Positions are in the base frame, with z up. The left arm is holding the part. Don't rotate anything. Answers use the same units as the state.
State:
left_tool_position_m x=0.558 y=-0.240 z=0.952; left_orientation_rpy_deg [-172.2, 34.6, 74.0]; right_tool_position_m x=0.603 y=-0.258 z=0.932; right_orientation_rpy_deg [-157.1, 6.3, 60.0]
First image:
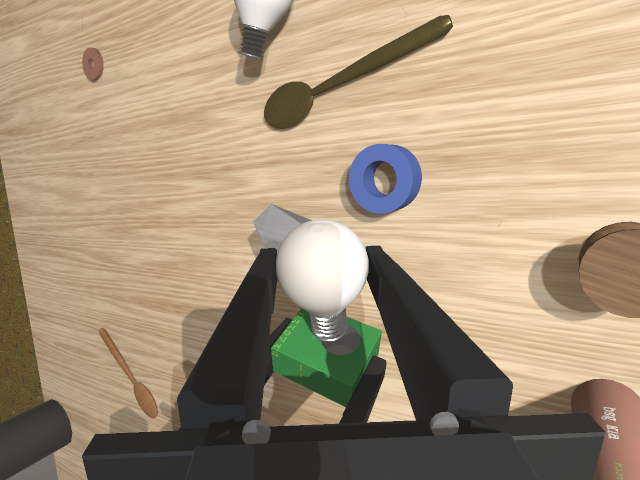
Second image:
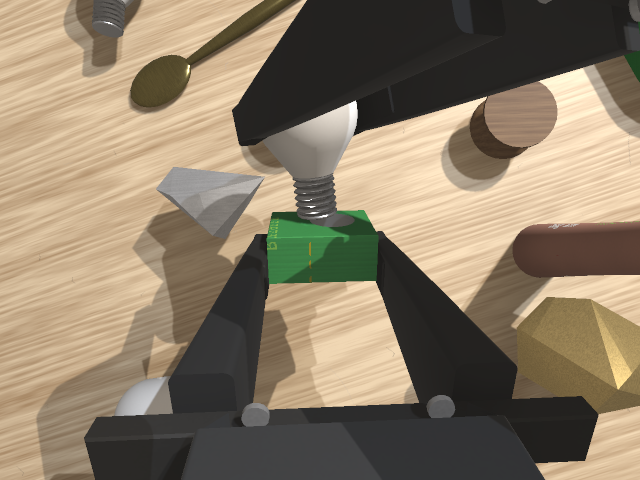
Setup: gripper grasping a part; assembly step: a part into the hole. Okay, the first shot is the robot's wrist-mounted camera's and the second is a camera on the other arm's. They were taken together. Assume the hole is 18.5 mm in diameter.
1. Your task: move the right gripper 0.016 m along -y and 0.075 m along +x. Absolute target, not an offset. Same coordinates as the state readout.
x=0.678 y=-0.274 z=0.932
